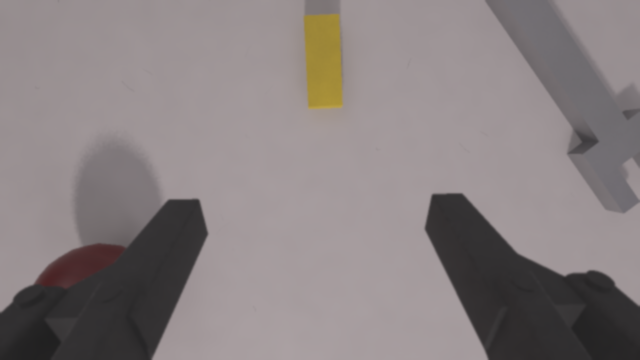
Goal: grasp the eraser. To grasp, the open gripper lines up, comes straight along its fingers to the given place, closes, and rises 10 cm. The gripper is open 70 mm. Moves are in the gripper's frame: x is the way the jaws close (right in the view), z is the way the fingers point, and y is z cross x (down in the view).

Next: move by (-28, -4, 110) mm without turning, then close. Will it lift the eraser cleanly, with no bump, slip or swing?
No.

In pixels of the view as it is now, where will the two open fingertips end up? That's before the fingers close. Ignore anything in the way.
(211, 102) and (325, 100)

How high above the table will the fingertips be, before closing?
8 mm

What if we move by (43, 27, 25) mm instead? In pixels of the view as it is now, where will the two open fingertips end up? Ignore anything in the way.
(335, 229) and (495, 226)

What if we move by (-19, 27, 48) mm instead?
(207, 202) and (349, 199)
